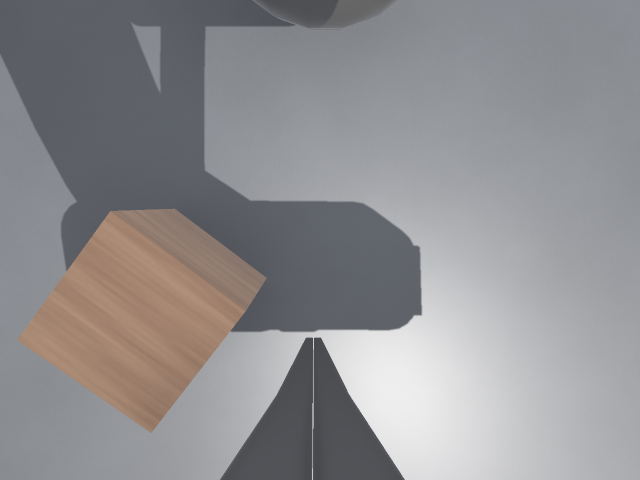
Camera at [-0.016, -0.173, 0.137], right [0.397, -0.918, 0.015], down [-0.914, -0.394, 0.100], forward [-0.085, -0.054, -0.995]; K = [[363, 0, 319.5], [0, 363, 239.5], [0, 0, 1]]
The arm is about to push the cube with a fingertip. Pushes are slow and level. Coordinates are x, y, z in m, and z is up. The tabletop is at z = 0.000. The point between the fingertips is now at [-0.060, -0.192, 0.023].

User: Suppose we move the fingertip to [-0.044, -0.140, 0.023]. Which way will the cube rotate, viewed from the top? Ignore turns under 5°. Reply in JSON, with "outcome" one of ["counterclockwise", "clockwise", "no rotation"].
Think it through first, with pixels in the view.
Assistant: The push goes from [313, 352] to [182, 244].
In the view, it goes mostly left.
The center of mass is at [164, 303].
The push's line passes above the center of mass.
Pushing left, above the center of mass, turns it counterclockwise.
Answer: {"outcome": "counterclockwise"}

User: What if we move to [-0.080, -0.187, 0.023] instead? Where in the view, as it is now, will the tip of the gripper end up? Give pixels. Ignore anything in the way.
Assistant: [275, 400]

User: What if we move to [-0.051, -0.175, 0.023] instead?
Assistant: [276, 305]

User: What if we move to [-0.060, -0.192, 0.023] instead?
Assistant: [313, 352]

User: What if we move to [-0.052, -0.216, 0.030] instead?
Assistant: [394, 365]

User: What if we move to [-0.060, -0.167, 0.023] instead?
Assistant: [242, 323]
